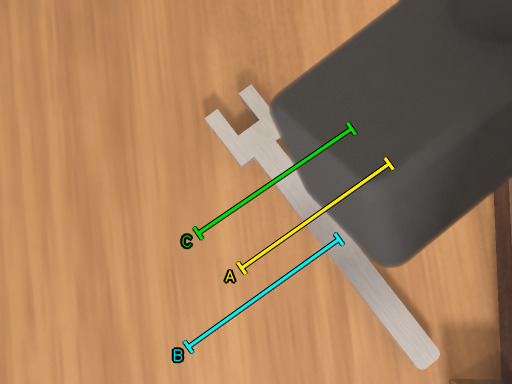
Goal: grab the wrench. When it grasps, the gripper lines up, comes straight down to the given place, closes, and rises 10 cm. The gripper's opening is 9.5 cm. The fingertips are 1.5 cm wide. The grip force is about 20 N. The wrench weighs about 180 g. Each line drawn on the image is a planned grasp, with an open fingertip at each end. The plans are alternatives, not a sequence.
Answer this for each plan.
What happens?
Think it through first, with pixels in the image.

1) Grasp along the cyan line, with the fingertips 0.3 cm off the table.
Open fingertips: [188, 346] and [338, 239]
Way in: a finger hits the wrench at [349, 250].
Answer: A finger hits the wrench on the way in.

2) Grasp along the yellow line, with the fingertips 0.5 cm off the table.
Open fingertips: [241, 268] and [389, 163]
Way in: clear.
The fingers overlap it by 0.3 cm from their tips.
Width at the pads: 1.3 cm
Once gripped, the pads press on it head-on.
Weight: about 180 g
Center of mass: [316, 216], 0.0 cm horizontally from the middle of where it's gripped
The pads can hold that.
Answer: It's held firmly, and lifts cleanly.
